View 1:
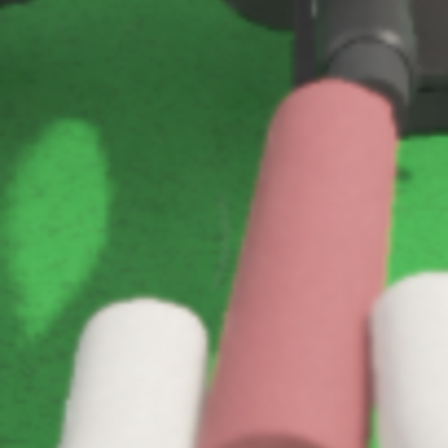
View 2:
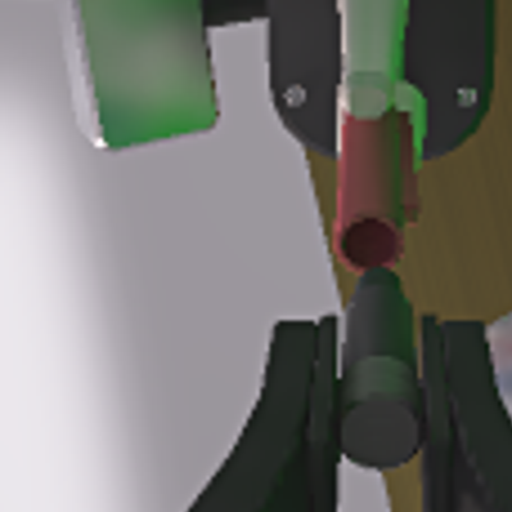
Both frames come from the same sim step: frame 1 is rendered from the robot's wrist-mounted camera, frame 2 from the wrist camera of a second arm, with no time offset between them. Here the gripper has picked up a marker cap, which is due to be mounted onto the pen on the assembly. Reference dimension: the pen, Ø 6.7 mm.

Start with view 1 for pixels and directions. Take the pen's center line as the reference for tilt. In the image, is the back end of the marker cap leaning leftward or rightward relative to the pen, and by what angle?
Leftward, 3.7°

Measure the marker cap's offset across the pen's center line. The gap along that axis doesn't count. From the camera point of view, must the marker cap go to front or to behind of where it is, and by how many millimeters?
To behind, 1.1 mm

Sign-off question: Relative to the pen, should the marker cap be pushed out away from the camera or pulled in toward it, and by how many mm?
Out away from the camera, 1.1 mm

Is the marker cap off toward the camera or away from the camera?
toward the camera

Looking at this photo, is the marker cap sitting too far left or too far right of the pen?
It's sitting too far left.

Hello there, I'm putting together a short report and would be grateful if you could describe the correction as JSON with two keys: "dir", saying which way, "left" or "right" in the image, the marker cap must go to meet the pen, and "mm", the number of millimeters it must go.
{"dir": "right", "mm": 3.0}
